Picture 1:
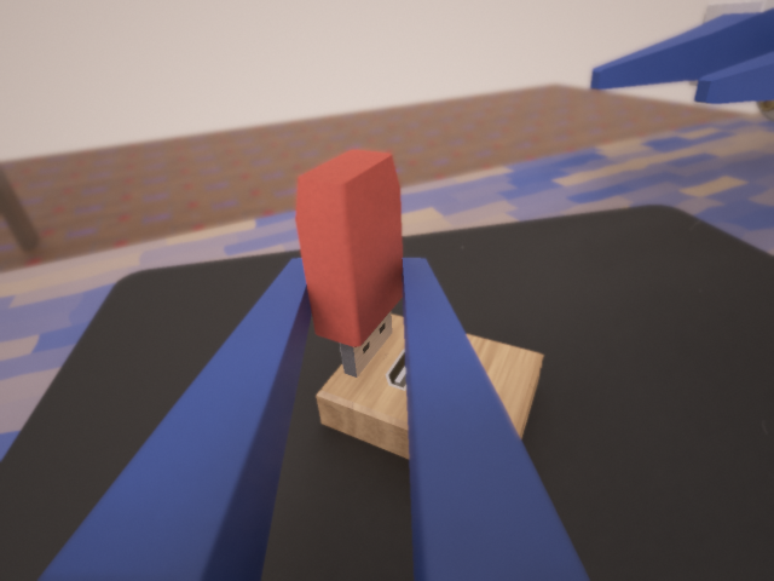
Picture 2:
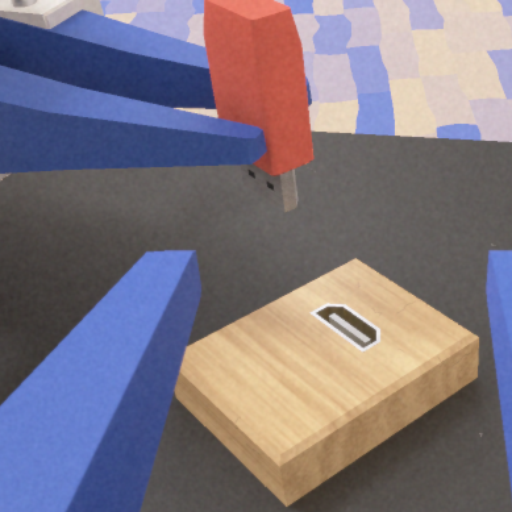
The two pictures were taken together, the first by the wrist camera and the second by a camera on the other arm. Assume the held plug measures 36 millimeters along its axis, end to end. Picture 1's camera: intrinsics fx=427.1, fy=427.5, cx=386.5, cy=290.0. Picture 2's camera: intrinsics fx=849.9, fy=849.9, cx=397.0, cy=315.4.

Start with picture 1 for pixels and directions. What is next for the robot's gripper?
Move the held plug 8.8 mm right and 17.6 mm away from the camera. Then slide it straight in.

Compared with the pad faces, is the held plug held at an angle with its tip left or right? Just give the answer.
right
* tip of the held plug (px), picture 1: (365, 351)
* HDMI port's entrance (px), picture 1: (406, 365)
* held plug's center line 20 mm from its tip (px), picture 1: (357, 262)
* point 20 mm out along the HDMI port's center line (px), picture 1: (404, 301)
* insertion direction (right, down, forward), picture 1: [0.05, 0.83, 0.55]
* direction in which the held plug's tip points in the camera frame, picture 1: [0.05, 0.83, 0.55]
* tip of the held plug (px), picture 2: (273, 195)
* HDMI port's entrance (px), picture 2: (349, 324)
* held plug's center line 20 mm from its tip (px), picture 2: (259, 97)
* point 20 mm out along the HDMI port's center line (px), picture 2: (341, 238)
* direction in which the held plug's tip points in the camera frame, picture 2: [0.03, 0.78, 0.63]
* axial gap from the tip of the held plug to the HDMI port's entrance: 20.8 mm
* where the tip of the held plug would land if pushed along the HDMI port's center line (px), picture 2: (285, 282)
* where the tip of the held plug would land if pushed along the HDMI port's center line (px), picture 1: (372, 422)
